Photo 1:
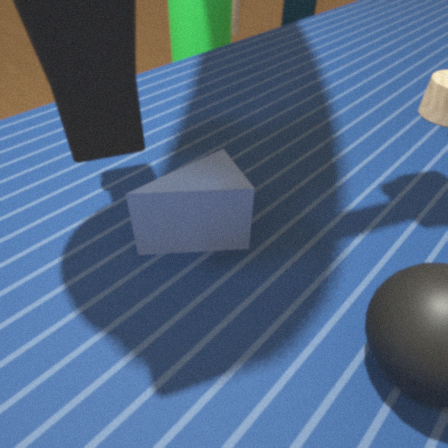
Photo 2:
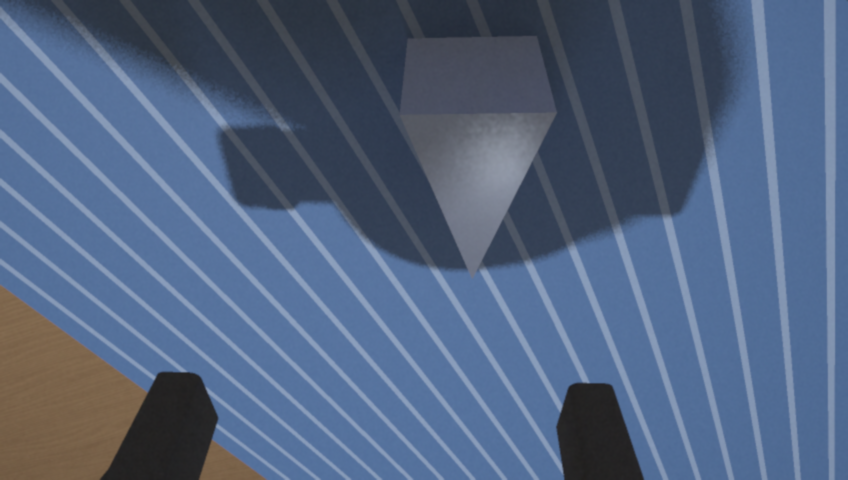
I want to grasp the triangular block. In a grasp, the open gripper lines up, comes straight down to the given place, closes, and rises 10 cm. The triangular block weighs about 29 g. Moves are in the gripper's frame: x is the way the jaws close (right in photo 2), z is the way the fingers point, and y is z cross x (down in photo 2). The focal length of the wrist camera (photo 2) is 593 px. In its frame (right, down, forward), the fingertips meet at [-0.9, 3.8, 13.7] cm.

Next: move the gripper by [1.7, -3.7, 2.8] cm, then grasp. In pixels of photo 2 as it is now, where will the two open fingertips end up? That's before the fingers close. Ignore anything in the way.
[285, 199] and [649, 207]

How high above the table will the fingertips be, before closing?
4.6 cm

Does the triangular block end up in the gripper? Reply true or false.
false
